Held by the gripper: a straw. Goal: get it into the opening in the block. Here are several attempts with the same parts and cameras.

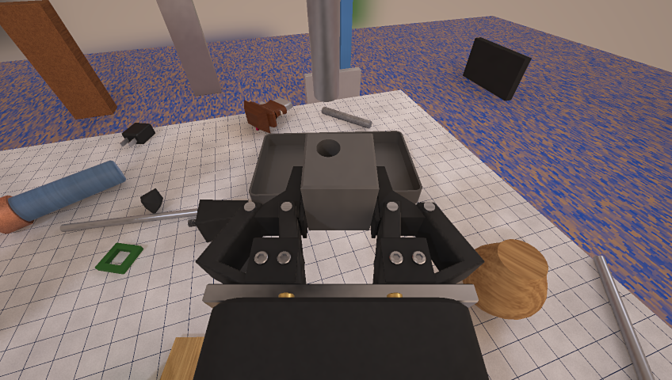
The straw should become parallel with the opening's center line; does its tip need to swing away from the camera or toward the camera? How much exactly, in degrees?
0°
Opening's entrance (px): (328, 147)

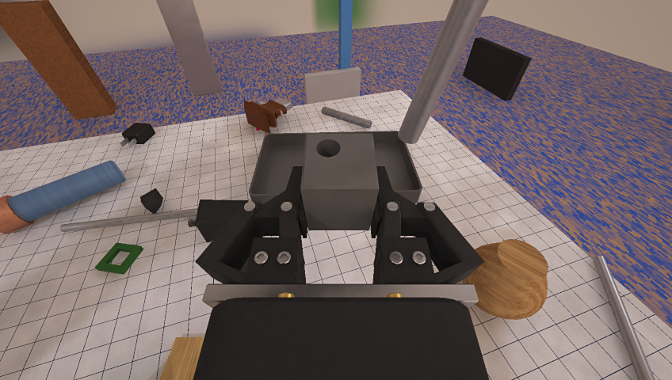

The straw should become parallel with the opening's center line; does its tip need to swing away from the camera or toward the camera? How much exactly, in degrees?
Away, 7°
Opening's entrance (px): (328, 147)

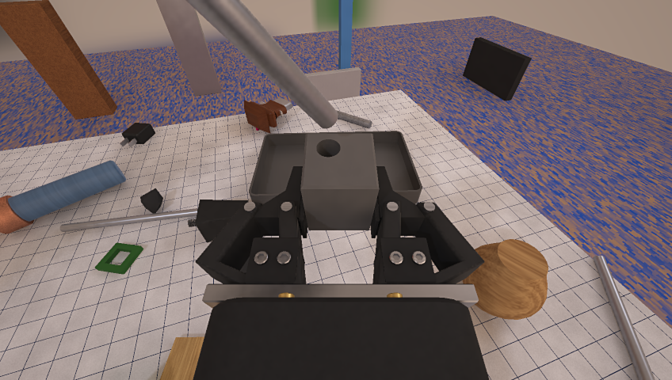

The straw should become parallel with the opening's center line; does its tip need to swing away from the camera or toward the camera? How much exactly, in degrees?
Toward, 15°
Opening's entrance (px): (328, 147)

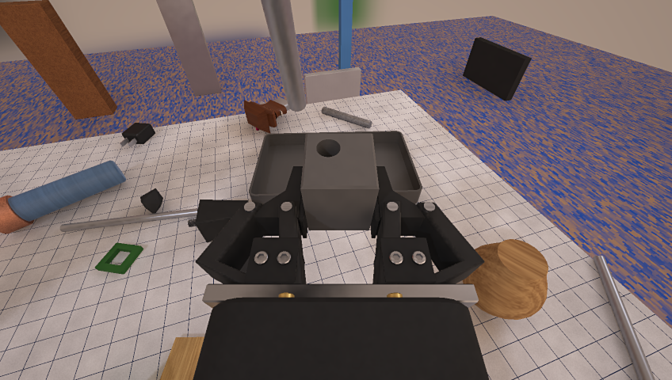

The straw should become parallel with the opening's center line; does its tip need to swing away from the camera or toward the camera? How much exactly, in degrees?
Toward, 16°
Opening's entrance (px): (328, 147)

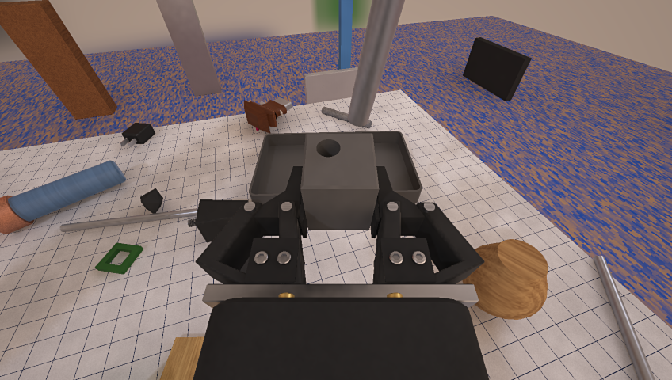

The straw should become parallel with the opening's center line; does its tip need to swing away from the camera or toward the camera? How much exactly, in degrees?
Toward, 2°
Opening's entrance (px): (328, 147)

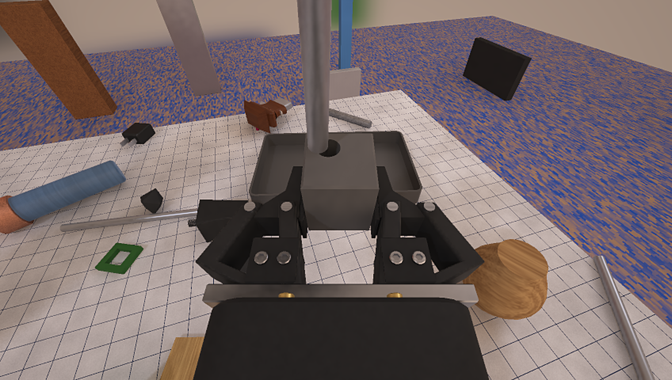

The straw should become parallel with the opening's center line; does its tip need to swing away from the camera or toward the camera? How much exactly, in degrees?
Toward, 3°
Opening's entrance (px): (328, 147)
